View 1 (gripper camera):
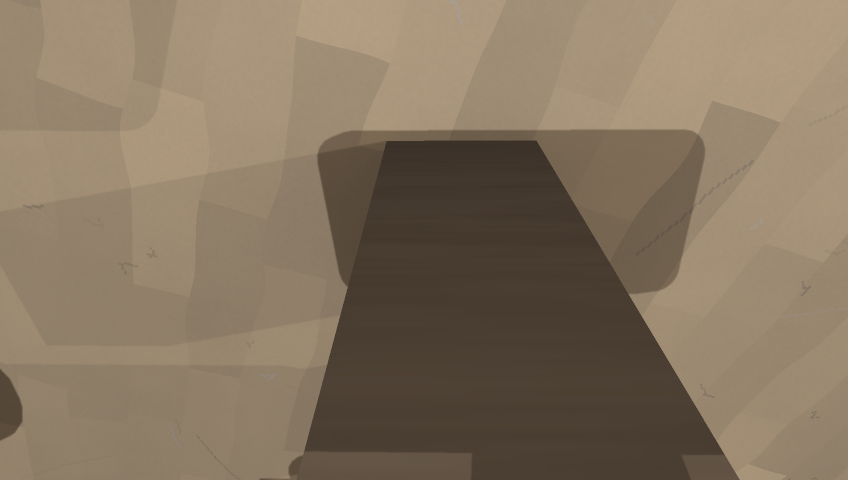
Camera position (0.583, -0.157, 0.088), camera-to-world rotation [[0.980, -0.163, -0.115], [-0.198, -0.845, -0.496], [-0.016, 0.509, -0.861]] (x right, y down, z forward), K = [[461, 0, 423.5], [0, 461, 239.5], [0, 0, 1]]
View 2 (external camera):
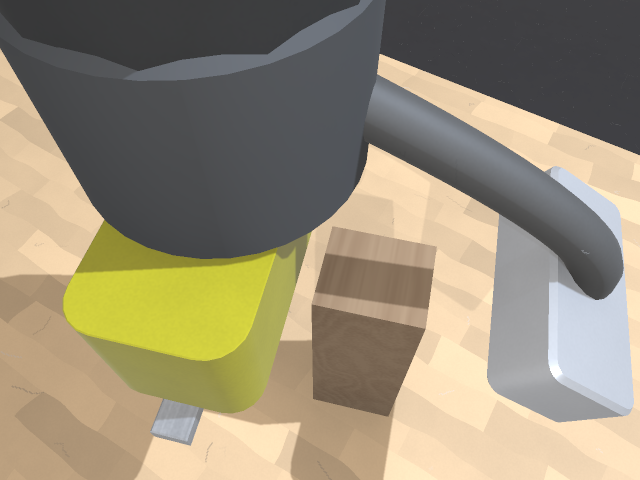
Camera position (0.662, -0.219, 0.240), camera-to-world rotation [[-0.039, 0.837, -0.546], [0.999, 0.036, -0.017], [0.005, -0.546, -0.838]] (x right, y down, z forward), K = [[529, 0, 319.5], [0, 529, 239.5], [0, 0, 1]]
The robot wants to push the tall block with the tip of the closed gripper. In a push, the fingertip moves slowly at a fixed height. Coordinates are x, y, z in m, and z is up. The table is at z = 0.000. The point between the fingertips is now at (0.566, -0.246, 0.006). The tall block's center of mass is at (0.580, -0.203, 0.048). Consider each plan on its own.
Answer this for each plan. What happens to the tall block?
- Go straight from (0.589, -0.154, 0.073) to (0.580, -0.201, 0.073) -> It starts to tip over.
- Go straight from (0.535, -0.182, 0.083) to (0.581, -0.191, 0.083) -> It starts to tip over.
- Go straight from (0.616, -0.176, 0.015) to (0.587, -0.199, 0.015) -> It slides along with almost no turn.
